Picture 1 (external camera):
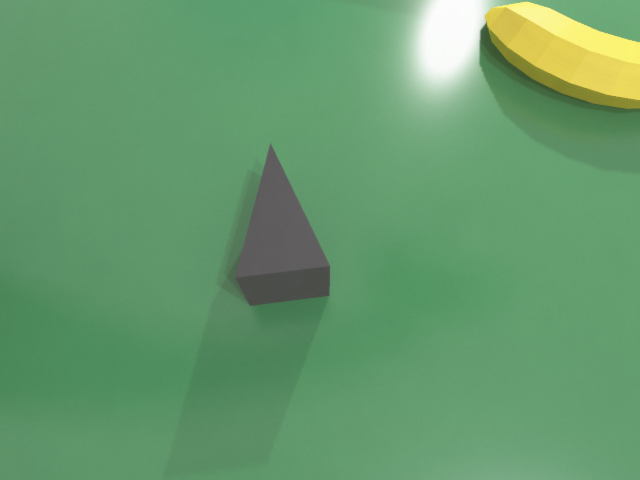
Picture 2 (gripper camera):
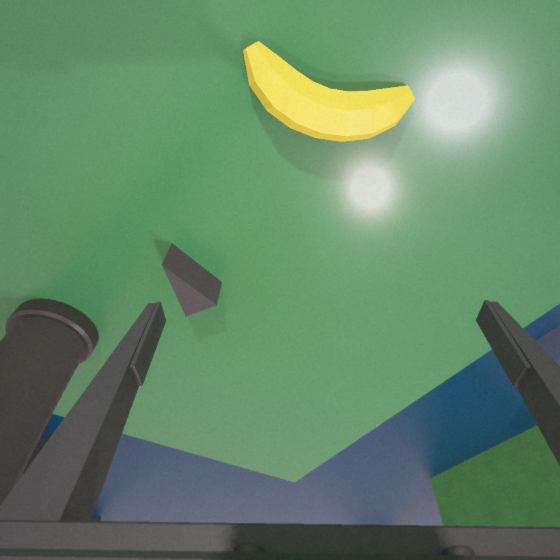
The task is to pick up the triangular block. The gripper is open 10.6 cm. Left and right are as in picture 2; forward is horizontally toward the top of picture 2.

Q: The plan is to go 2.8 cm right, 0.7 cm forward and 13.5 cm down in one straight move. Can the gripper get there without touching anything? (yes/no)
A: yes
